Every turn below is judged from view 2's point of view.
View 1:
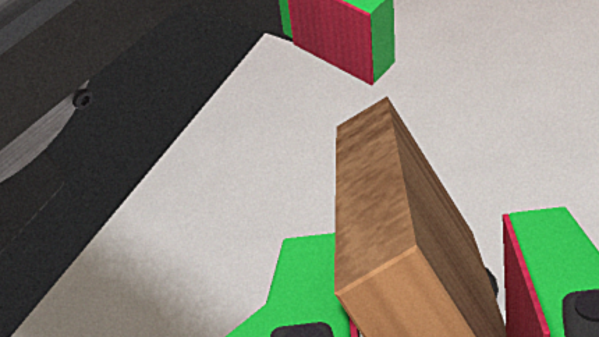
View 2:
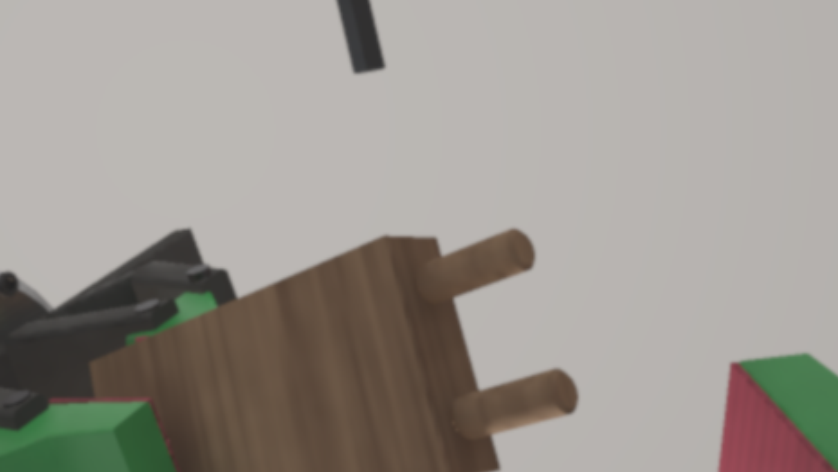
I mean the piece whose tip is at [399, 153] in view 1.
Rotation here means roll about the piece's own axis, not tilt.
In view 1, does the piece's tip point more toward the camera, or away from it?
away
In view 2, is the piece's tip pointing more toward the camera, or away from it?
toward
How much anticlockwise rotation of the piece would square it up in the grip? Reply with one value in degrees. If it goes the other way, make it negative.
+26
